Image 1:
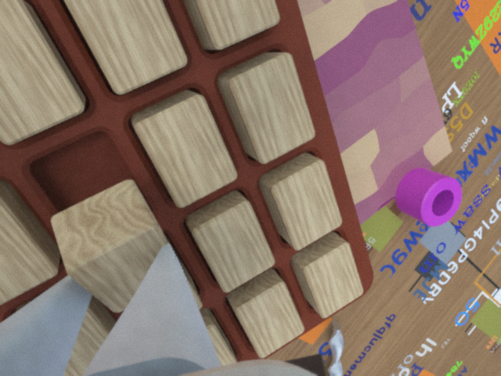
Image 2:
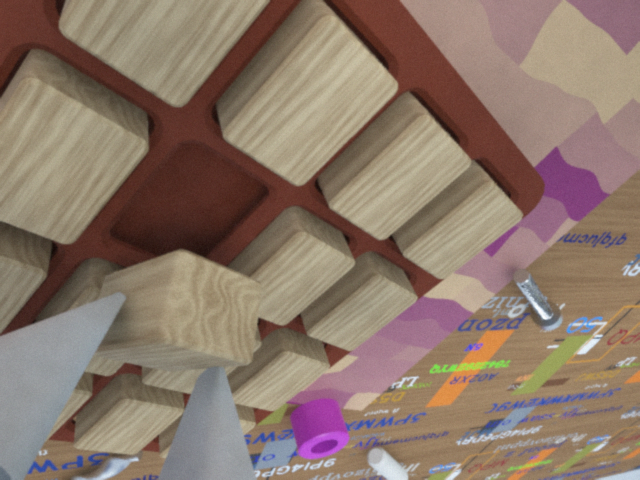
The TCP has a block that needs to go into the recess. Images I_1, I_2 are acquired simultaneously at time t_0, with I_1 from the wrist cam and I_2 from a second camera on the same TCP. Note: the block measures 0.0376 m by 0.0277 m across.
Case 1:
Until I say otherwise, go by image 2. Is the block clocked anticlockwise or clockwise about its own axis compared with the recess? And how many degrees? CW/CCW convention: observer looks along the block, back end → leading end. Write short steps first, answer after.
Across its leading end, its midline runs from (141, 262) to (219, 292)
Matched to the recess, that would run from (140, 263) to (220, 291)
So it's rolled about 2° clockwise
Answer: 2° clockwise
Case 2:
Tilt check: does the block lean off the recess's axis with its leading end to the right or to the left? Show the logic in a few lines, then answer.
Leading end at (183, 278)
20 mm back along its center line: (168, 351)
If it were straight, that would be at (188, 337)
The difference has a component of 23.5 px to the left
At about 4.16 px/mm, that's 23.5 / 4.16 = 5.6 mm
Its back end leans asin(5.6 / 20) = 16° that way, so its leading end points to the right
Answer: Right
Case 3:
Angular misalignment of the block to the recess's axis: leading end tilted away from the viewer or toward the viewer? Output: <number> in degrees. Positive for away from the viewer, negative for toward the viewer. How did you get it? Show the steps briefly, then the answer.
If it were straight, the block would be seen about 47° from end-on
It's seen about 72° from end-on
Its back end leans 72 - 47 = 25° away from the viewer, so its leading end points toward the viewer
Answer: -25
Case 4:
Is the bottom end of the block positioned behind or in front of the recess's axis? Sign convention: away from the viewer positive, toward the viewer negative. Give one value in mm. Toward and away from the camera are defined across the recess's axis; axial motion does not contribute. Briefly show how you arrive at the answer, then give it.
Image 2: leading end at (183, 278), recess at (191, 218)
Image 1: leading end at (113, 225), recess at (95, 193)
Let g be the gap along the axis, d the offset away from image 2's camera, and s the offset to the right in image 2
s ≈ -3.9 mm
In image 2 it looks 16.2 mm out along the axis: 0.64 g + 0.77 d + 0.02 s = 16.2
In image 1 it looks 5.8 mm across the axis (right is positive): 0.94 d + 0.35 s = 5.8
Solving: g = 16.3 mm, d = 7.6 mm
Answer: +7.6
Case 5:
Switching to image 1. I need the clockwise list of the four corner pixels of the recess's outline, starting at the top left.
(23, 166), (105, 128), (156, 216), (86, 253)
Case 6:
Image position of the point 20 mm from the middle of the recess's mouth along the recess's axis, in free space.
(95, 213)
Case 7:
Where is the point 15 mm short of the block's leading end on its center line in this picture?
(127, 257)
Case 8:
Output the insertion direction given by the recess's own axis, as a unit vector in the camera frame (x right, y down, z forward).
[-0.36, -0.32, 0.88]
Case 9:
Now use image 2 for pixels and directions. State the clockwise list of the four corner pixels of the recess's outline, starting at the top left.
(187, 141), (276, 194), (193, 278), (102, 242)
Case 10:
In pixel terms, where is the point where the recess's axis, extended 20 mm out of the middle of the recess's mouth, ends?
(197, 266)
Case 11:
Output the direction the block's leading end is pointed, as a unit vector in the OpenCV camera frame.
[0.08, -0.91, 0.42]
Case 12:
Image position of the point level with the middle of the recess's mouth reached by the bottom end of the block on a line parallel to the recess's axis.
(179, 239)
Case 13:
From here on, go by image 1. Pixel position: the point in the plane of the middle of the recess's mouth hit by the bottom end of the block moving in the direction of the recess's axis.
(111, 208)
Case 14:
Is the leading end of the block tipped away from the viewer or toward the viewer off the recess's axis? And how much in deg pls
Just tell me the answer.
25° toward
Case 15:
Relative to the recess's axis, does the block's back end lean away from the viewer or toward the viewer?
Away
